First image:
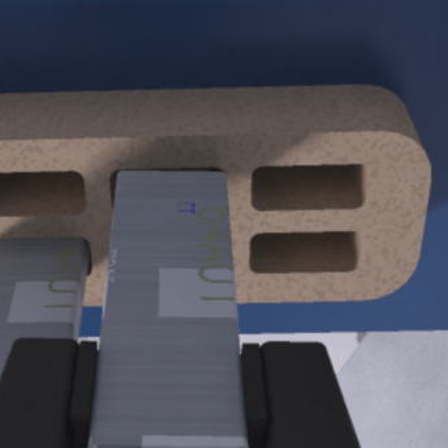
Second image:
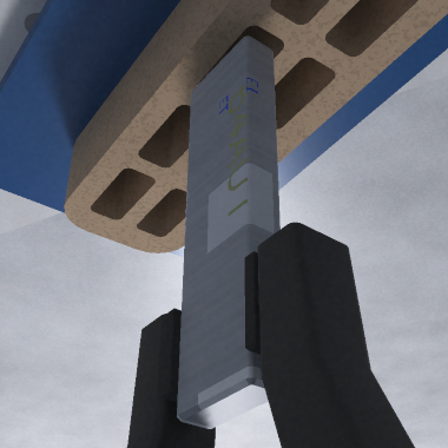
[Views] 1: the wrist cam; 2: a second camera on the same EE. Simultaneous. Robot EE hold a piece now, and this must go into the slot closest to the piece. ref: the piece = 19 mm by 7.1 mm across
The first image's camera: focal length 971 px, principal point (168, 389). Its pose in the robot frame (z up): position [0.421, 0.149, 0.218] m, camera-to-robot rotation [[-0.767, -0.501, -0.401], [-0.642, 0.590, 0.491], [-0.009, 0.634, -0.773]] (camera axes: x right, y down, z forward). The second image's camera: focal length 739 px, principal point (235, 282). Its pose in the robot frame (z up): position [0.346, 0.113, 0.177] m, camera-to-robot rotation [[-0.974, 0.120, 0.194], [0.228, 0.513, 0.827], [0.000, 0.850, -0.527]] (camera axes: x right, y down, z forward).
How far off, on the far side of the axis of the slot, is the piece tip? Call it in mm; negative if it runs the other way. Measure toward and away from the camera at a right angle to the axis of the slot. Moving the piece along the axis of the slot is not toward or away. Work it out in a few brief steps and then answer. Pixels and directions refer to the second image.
The second image: tip at (231, 71), slot at (239, 67)
The first image: tip at (171, 187), slot at (168, 191)
Let g be the gap along the axis, d the offset away from the second image's camera, and s the offset to the right in the second image
s ≈ -1.6 mm
In the second image it looks 0.8 mm out along the axis: 0.67 g + 0.74 d + 0.01 s = 0.8
In the first image it looks 0.6 mm across the axis (right is positive): -0.79 d + 0.61 s = 0.6
Solving: g = 3.4 mm, d = -2.0 mm
So: -2.0
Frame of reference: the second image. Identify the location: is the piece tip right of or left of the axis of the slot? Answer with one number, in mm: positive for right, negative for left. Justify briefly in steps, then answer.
Tip at (231, 71), slot at (239, 67)
Gap along the axis ≈ 3.4 mm
Pushed straight in, it lands at (231, 59)
Its miss has a component of 8.0 px left
Scale that way ≈ 4.97 px/mm
Offset = 8.0 / 4.97 = 1.6 mm
So: -1.6
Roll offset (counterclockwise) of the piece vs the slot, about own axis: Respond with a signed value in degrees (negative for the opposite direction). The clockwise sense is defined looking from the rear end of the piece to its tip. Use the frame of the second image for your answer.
-2
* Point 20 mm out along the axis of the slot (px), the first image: (166, 249)
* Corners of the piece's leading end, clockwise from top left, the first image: (121, 172), (222, 173), (220, 202), (122, 201)
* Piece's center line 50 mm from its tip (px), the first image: (169, 363)
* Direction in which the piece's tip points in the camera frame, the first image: [0.01, -0.63, 0.77]
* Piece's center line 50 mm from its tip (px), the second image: (230, 287)
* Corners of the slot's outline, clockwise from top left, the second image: (251, 22), (288, 43), (228, 106), (193, 89)
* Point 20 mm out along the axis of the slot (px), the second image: (239, 141)
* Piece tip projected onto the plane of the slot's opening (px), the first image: (171, 178)
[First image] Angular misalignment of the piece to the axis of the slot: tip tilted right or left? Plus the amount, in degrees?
0°
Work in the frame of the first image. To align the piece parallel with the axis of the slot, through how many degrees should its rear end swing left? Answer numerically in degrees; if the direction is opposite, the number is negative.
0
